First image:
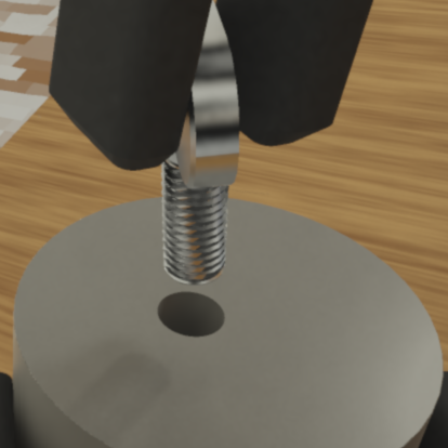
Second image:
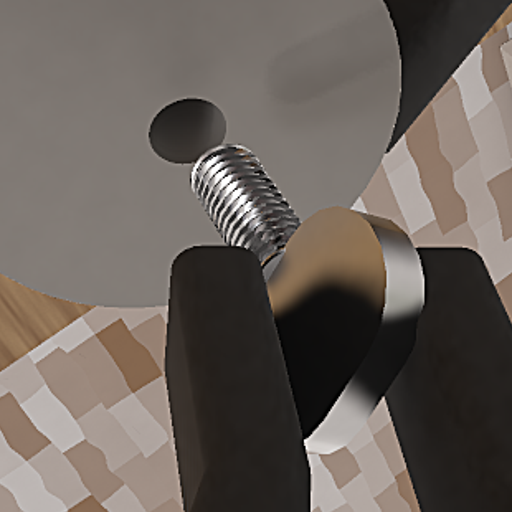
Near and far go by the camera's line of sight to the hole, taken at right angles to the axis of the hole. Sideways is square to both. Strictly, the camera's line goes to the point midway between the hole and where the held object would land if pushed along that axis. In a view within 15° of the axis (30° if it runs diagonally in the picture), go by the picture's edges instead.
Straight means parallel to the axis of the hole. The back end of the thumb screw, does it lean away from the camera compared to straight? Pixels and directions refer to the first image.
No
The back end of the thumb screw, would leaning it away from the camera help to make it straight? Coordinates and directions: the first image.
Yes
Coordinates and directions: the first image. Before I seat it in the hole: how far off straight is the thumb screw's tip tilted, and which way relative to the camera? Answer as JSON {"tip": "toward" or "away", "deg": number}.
{"tip": "away", "deg": 5}
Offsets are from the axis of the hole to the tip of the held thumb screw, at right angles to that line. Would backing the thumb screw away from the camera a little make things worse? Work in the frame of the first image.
No
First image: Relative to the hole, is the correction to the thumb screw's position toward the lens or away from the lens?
Away from the lens
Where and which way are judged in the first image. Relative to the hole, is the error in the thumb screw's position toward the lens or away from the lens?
Toward the lens
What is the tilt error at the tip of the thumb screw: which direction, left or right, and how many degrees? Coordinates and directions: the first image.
Right, 6°
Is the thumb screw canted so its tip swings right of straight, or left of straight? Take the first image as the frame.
Right
